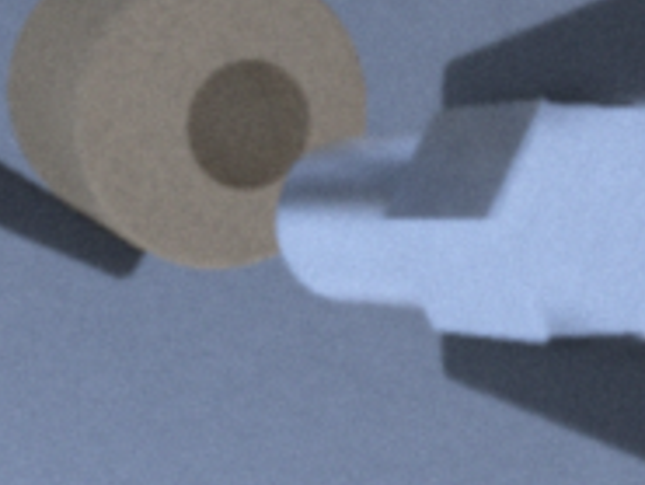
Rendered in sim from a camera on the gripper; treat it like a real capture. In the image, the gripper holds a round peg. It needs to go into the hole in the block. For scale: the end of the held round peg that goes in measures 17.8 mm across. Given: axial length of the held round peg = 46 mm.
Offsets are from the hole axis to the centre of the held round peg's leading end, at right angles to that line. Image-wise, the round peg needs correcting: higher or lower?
Higher
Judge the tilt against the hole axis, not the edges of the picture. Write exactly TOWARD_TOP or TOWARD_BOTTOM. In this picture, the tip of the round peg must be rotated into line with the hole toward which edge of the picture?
TOWARD_TOP
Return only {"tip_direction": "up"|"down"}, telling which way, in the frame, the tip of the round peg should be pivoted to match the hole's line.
{"tip_direction": "up"}
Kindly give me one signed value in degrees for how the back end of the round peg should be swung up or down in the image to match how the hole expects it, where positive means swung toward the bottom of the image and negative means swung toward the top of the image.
+11°
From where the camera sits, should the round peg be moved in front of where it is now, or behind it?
behind
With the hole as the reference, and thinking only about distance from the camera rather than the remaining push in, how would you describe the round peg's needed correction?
Further from the camera
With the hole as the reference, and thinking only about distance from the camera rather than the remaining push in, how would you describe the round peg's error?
Closer to the camera than the target
